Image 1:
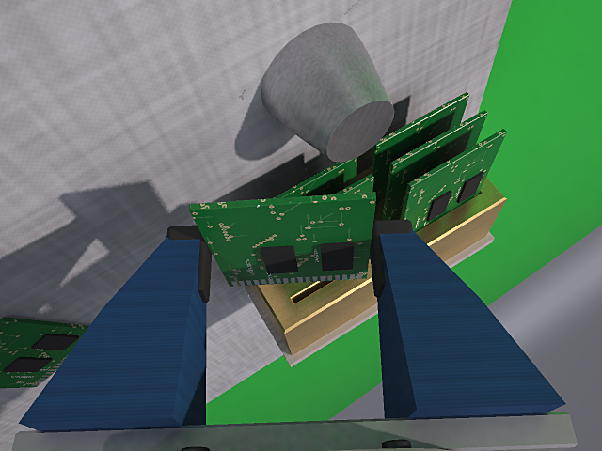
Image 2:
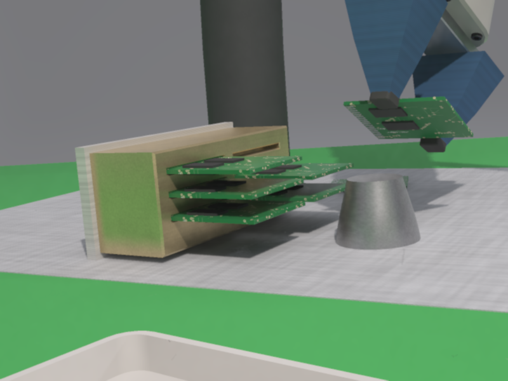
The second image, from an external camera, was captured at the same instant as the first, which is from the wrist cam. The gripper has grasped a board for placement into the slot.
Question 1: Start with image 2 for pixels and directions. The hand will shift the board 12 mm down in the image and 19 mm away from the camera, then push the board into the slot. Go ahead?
Not yet. That move goes the wrong way. Roll the board 29° counterclockwise, as seen from its tail end. Shift the board 12 mm down in the image and 19 mm towards the camera. Then guide it straight in.
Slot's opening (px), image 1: (338, 273)
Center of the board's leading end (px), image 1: (297, 280)
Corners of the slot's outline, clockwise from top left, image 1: (291, 298), (380, 245), (384, 250), (294, 303)
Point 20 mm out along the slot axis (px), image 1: (338, 251)
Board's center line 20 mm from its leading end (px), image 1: (291, 250)
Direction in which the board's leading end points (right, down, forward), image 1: [0.07, 0.45, 0.89]
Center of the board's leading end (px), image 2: (361, 121)
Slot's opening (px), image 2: (257, 150)
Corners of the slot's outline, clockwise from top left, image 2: (233, 153), (279, 143), (279, 148), (233, 159)
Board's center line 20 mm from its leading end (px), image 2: (404, 119)
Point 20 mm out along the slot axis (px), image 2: (295, 150)
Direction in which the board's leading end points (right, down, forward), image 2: [-0.83, -0.02, 0.55]
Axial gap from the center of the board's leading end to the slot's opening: 43 mm
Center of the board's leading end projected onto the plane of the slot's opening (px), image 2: (278, 124)
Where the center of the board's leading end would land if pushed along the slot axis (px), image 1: (306, 324)
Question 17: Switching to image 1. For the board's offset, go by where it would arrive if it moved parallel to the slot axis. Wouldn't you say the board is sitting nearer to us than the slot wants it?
Yes
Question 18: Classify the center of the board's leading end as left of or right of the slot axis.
Left
